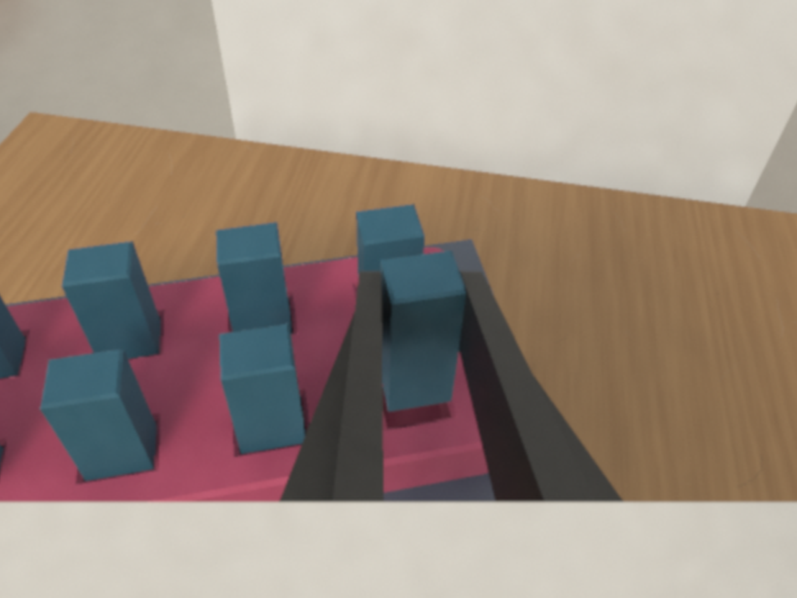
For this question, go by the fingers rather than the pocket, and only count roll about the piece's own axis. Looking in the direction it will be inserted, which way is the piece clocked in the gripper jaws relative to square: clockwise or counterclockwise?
Counterclockwise
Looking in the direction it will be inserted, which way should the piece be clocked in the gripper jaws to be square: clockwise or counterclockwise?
Clockwise
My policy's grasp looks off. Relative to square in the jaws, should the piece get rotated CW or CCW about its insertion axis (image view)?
CW
